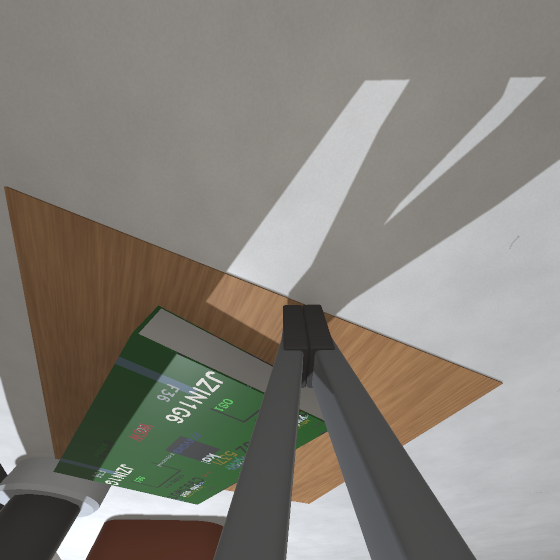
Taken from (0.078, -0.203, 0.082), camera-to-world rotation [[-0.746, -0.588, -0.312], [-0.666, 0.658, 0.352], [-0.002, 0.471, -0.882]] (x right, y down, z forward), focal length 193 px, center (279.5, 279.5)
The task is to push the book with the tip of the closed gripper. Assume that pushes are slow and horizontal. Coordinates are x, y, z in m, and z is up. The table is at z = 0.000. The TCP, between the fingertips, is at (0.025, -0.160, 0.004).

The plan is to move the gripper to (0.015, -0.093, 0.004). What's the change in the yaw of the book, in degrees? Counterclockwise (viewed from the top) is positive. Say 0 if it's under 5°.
0
